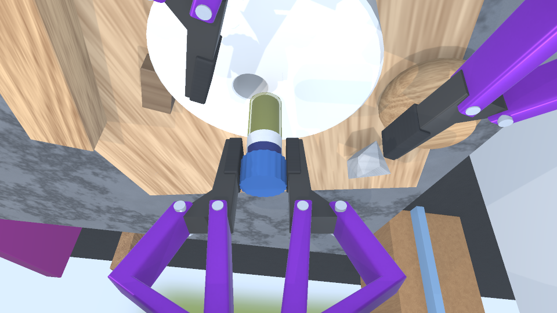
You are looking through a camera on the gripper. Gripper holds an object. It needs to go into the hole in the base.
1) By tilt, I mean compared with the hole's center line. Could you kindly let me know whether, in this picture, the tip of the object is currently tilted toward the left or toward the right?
The tip is tilted toward the left.
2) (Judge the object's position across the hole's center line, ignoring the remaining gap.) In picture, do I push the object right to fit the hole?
No
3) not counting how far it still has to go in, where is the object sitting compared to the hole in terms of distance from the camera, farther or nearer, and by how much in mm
nearer, 2 mm
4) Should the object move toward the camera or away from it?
away
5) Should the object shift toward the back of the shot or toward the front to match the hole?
Toward the back
